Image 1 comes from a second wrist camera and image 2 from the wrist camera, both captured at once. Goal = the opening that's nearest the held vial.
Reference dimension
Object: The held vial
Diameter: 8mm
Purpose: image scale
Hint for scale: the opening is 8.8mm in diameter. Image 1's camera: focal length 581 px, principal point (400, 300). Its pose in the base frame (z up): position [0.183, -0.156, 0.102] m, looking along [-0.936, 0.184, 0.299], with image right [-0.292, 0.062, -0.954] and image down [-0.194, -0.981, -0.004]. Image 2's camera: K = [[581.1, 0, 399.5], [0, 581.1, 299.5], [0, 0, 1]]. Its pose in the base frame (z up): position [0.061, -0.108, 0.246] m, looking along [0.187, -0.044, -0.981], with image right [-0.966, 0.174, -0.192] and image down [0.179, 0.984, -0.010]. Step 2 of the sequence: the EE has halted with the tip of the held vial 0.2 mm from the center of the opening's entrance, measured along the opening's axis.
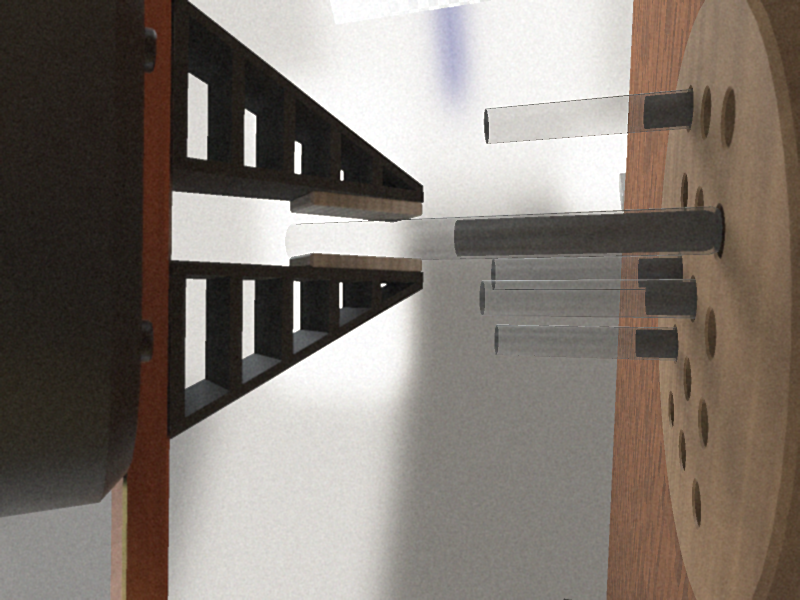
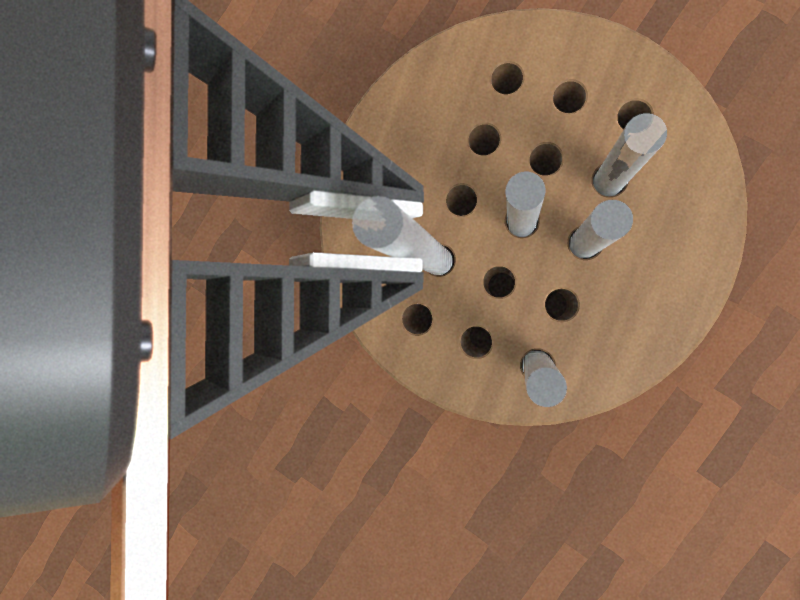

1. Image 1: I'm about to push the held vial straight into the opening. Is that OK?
Yes. It's lined up and straight, so guide it straight in.
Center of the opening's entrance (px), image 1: (718, 232)
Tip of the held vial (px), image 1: (717, 230)
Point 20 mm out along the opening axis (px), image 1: (590, 236)
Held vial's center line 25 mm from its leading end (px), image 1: (560, 235)
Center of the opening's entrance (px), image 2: (439, 259)
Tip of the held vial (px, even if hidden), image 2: (438, 261)
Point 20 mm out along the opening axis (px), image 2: (429, 253)
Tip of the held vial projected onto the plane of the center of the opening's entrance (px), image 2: (438, 261)
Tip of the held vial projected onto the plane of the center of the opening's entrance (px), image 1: (718, 230)
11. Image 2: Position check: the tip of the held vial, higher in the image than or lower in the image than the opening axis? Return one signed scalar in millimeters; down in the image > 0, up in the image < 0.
0
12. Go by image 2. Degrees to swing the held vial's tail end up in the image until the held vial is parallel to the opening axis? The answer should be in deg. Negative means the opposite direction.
0
